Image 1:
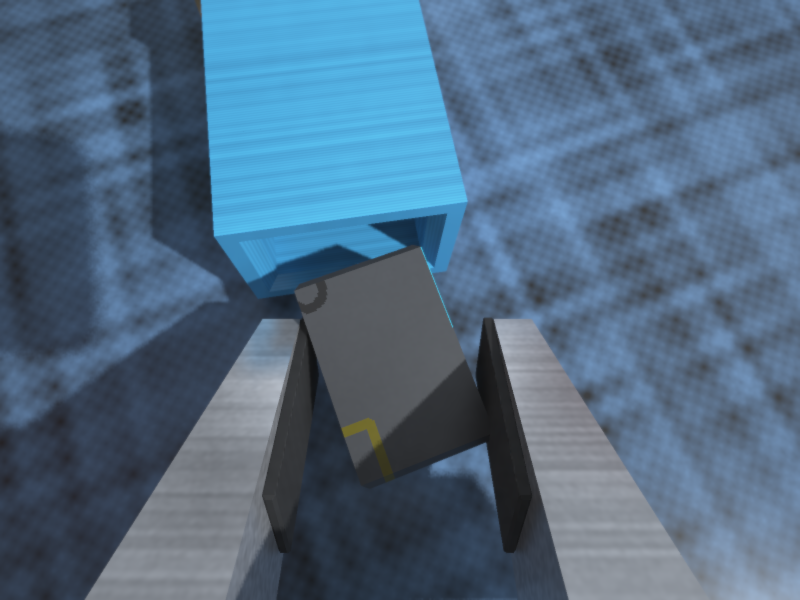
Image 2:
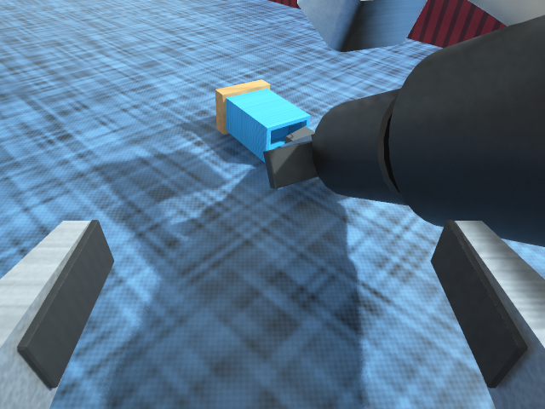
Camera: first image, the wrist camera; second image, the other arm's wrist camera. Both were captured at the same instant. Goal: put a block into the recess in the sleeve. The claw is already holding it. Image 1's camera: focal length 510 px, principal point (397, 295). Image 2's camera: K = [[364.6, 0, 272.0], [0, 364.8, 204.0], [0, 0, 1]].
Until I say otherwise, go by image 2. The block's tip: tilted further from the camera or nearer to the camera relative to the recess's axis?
Nearer
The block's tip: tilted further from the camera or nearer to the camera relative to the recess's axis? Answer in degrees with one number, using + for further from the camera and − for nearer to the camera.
-14
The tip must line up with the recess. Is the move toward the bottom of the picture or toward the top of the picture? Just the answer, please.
Down
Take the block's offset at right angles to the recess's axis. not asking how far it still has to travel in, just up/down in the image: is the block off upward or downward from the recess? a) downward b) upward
b
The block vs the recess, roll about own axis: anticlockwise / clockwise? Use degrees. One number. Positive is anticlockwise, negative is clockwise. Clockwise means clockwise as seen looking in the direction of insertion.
+1
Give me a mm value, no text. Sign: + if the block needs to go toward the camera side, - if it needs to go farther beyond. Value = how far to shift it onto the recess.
-1.8
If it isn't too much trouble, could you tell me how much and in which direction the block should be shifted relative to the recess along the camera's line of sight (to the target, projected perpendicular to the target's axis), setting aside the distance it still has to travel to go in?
1.8 mm away from the camera
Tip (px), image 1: (357, 270)
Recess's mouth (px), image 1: (349, 256)
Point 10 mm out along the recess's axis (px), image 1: (358, 321)
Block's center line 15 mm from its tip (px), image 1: (395, 374)
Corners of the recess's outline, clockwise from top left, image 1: (257, 246), (431, 222), (423, 264), (279, 285)
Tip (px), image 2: (293, 136)
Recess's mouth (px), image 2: (287, 139)
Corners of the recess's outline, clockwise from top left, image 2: (273, 133), (304, 123), (301, 144), (271, 155)
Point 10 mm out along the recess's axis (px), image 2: (298, 146)
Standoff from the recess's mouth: 3.9 mm
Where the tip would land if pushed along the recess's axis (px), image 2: (289, 133)
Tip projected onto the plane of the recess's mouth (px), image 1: (353, 245)
